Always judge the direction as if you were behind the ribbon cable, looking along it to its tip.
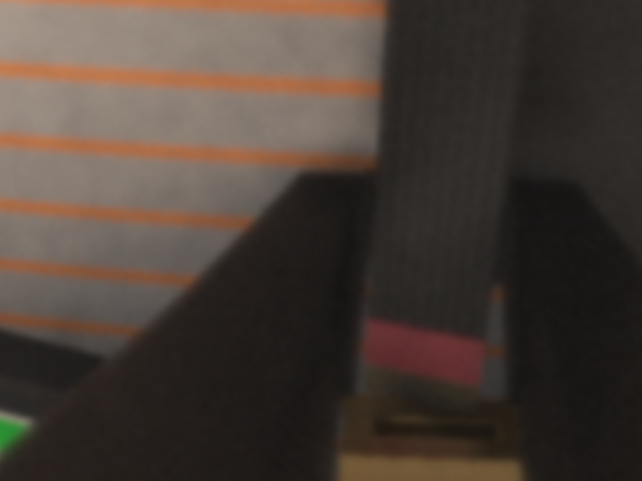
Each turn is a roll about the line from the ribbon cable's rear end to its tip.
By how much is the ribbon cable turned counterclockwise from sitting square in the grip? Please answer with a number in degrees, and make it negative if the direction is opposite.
-10
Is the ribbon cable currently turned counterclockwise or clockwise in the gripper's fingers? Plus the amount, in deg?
Clockwise, 10°
